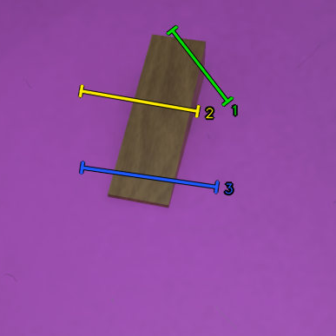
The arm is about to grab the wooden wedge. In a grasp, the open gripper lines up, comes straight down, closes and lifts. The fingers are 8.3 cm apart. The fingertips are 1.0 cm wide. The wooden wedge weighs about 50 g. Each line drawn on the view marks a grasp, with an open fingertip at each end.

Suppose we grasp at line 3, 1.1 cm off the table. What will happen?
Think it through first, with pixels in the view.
Open fingertips: (82, 167) and (216, 187)
Way in: clear.
Between the pads: nothing. They close 0.4 cm short of it.
Answer: The fingers miss it, and close on air.
